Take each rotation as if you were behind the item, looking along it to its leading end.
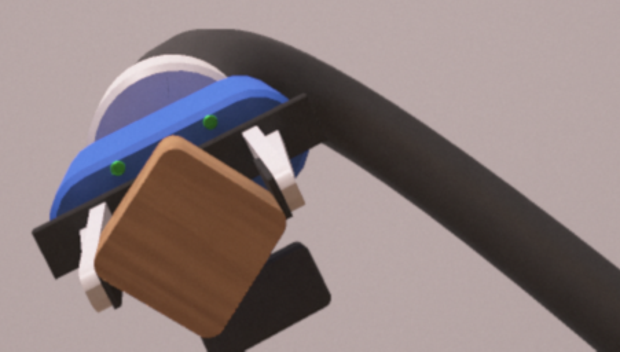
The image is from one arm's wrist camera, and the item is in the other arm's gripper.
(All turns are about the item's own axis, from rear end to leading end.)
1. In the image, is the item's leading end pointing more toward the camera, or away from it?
Toward

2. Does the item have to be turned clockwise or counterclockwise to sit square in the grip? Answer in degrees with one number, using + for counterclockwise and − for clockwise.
31
